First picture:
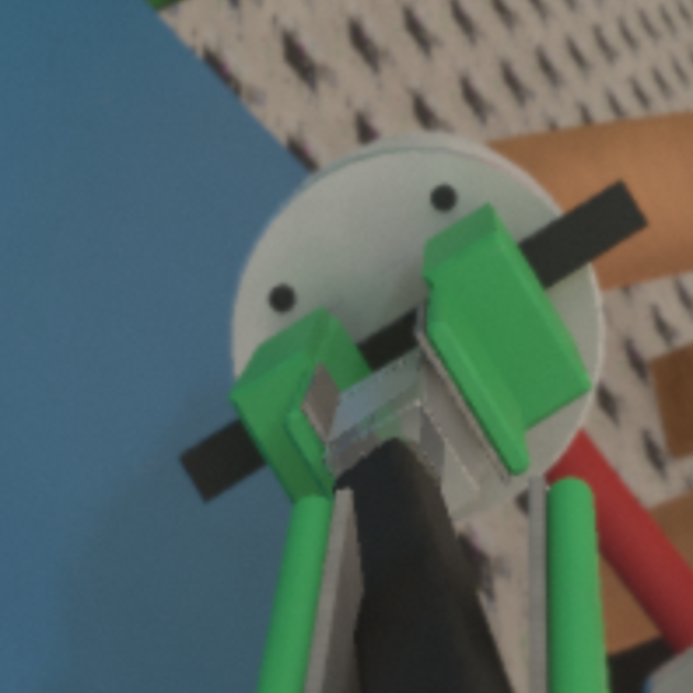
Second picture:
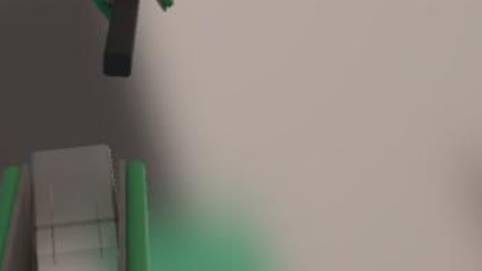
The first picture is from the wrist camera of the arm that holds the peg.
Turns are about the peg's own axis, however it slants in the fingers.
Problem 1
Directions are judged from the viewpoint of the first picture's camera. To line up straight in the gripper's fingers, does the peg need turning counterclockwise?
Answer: no
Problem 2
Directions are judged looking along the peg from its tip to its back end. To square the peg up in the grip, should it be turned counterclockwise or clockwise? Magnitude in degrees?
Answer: 32° counterclockwise
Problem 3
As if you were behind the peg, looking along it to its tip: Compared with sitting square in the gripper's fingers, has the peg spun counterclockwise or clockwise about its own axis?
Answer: counterclockwise
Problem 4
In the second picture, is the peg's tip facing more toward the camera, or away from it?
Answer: toward
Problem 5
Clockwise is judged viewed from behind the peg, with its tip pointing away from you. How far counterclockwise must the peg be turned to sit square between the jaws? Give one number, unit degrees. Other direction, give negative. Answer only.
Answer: -32
